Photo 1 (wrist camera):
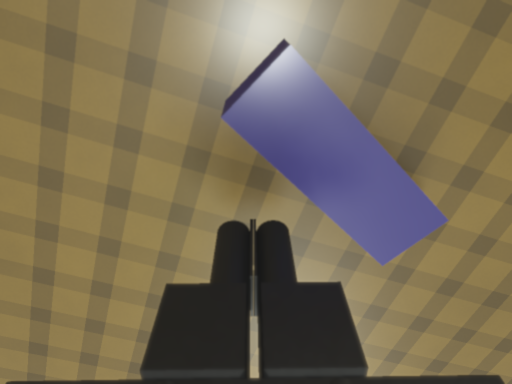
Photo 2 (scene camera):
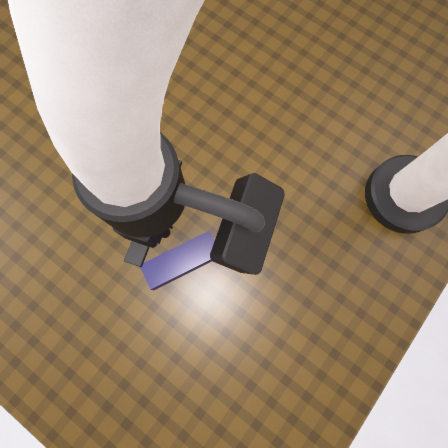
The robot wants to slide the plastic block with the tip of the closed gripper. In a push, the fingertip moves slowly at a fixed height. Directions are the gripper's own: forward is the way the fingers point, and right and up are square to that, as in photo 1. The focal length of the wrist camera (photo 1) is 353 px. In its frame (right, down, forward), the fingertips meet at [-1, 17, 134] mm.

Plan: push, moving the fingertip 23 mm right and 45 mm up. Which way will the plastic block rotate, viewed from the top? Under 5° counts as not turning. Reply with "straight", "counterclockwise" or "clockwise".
clockwise

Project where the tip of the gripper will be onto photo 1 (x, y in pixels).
[325, 121]

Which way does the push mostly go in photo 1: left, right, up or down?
up
